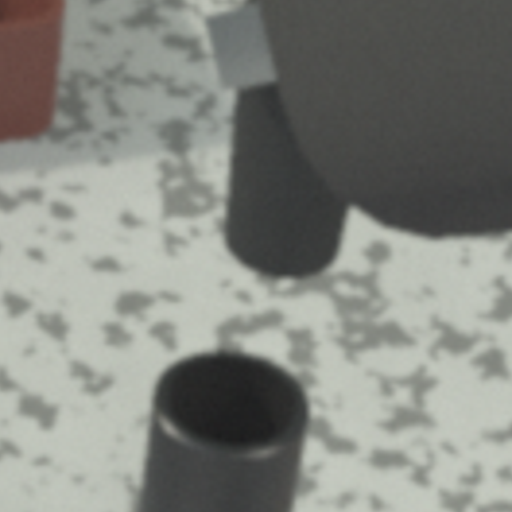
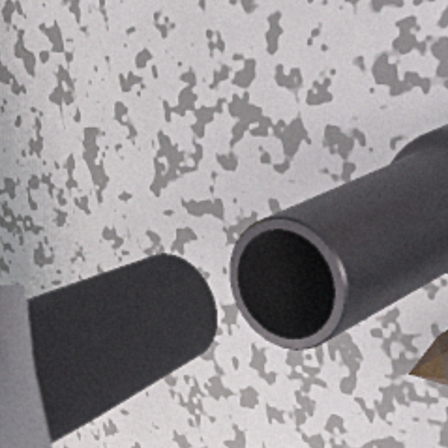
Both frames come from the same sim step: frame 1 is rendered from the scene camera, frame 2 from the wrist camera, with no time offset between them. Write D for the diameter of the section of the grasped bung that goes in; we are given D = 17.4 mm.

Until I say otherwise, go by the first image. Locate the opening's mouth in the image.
(231, 400)
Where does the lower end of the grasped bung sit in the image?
(281, 241)
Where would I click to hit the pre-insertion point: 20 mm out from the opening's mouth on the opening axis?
(248, 288)
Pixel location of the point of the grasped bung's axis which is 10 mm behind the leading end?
(291, 182)
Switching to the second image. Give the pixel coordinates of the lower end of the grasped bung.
(173, 307)
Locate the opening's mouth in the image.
(284, 285)
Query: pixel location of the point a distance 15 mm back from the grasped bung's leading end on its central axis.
(97, 342)
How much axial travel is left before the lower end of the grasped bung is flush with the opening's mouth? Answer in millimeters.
25.8 mm
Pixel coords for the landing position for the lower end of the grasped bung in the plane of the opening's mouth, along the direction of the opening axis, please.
(283, 255)
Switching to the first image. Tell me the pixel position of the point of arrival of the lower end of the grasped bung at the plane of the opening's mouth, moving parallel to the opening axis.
(258, 387)
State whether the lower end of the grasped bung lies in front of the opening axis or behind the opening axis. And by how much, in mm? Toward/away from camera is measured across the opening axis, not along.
3.5 mm behind
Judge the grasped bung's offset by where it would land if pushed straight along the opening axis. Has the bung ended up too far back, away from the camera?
Yes
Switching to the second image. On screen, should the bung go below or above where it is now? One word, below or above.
below
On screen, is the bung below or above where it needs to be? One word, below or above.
above
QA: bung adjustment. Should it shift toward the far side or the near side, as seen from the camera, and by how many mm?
Far side, 2.4 mm
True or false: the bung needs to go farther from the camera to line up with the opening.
True
